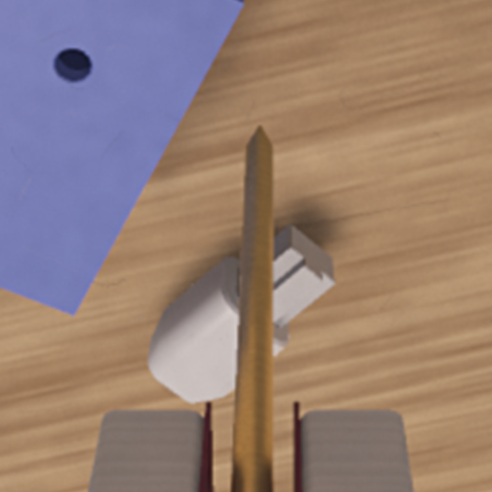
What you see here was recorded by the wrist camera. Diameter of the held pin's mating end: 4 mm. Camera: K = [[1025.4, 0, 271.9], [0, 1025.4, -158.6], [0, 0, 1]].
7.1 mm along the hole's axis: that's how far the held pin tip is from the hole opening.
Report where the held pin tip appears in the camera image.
(259, 126)

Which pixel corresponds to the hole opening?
(72, 65)

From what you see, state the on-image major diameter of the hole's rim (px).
38 px

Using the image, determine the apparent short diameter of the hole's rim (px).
32 px

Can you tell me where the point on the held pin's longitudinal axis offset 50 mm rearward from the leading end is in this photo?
(254, 391)

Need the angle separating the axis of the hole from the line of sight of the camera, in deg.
32.5 deg

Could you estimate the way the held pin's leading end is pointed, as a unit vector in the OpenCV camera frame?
[0.00, -0.28, 0.96]

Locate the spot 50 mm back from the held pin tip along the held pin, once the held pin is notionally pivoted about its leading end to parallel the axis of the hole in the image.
(253, 407)

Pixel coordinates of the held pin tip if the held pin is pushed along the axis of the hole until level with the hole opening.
(260, 100)

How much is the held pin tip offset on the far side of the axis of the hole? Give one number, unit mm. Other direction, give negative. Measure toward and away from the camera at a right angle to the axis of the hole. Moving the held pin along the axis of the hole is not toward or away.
0.6

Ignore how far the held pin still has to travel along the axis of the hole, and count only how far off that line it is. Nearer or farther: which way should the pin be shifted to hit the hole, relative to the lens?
Nearer

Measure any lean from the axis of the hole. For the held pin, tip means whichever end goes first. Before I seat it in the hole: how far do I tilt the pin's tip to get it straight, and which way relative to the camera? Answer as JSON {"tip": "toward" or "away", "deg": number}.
{"tip": "toward", "deg": 2.4}

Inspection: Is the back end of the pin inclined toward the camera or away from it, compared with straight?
The back end is inclined 2.4° toward the camera.

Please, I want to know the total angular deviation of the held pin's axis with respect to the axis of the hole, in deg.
2.4 deg
